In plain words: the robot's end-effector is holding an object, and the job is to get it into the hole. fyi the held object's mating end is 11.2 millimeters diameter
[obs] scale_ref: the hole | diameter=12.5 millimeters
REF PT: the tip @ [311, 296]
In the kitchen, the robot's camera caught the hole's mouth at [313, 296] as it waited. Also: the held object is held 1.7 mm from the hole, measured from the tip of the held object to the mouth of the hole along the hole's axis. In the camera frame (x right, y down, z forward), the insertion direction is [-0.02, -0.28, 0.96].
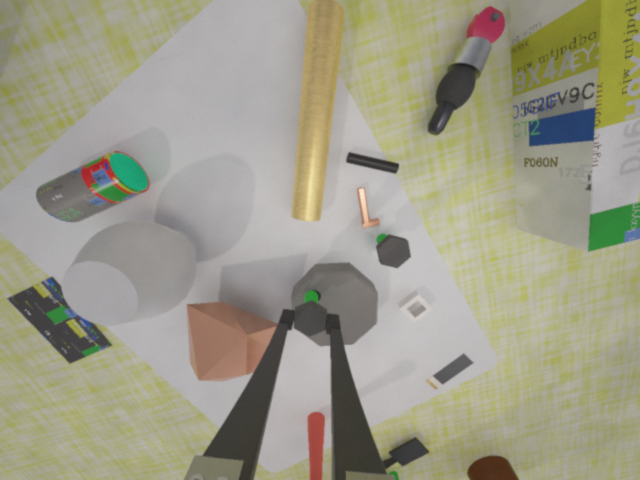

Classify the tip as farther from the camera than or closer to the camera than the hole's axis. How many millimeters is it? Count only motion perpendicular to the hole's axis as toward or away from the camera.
closer, 1 mm
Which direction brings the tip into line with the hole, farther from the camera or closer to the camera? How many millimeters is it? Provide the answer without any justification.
farther, 1 mm
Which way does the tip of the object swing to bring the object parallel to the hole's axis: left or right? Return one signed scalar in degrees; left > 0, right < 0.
0.0
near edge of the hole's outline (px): [314, 290]
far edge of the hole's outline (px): [313, 302]
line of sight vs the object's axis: 31.3 degrees
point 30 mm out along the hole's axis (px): [313, 318]
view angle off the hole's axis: 31.3 degrees
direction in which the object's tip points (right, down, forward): [-0.02, -0.28, 0.96]
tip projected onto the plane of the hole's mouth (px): [311, 295]
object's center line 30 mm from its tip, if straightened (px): [310, 318]
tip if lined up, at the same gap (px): [313, 297]
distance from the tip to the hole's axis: 2 mm
